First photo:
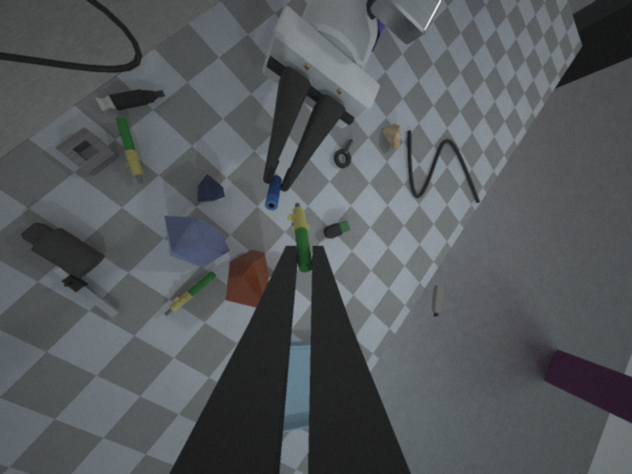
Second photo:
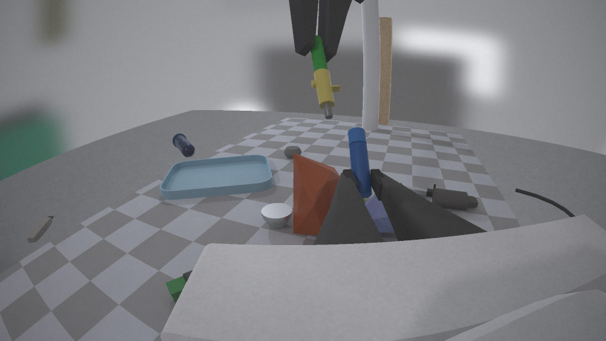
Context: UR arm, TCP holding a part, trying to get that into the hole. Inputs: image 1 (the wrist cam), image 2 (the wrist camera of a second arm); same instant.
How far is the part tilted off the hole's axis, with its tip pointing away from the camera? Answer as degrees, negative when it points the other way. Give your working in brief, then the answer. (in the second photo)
Tip at [329, 117]
50 mm back along its center line: [318, 54]
If it were straight, that would be at [324, 57]
The difference has a component of 4.0 px nearer to the camera
At about 1.07 px/mm, that's 4.0 / 1.07 = 3.7 mm
Its back end leans asin(3.7 / 50) = 4° that way, so its tip points further from the camera
Answer: +4

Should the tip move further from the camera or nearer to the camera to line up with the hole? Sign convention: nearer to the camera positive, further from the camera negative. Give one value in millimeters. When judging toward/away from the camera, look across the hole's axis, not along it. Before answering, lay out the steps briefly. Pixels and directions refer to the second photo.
The second photo: tip at [329, 117], hole at [356, 131]
The first photo: tip at [297, 204], hole at [271, 205]
Let g be the gap along the axis, d the offset away from the second photo's camera, and s the offset to the right in the second photo
s ≈ -15.4 mm
In the second photo it looks 9.8 mm out along the axis: 0.86 g - 0.51 d - 0.03 s = 9.8
In the first photo it looks -5.0 mm out along the axis: 0.61 g + 0.72 d - 0.33 s = -5.0
Solving: g = 1.7 mm, d = -15.4 mm
Answer: -15.4

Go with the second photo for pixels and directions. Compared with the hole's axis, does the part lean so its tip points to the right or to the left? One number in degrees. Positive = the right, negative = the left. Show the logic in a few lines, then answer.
Tip at [329, 117]
50 mm back along its center line: [318, 54]
If it were straight, that would be at [324, 57]
The difference has a component of 5.9 px to the left
At about 1.48 px/mm, that's 5.9 / 1.48 = 4.0 mm
Its back end leans asin(4.0 / 50) = 5° that way, so its tip points to the right
Answer: +5

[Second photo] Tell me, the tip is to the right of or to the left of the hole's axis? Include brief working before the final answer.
Tip at [329, 117], hole at [356, 131]
Gap along the axis ≈ 1.7 mm
Pushed straight in, it lands at [329, 119]
Its miss has a component of 25.8 px to the left
Scale that way ≈ 1.68 px/mm
Offset = 25.8 / 1.68 = 15.4 mm
Answer: Left

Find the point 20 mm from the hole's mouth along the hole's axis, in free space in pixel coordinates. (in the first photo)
[268, 221]

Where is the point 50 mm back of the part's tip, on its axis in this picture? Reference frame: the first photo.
[303, 249]

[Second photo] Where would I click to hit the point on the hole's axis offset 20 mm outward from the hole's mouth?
[353, 105]

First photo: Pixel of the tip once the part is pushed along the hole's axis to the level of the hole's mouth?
[297, 203]
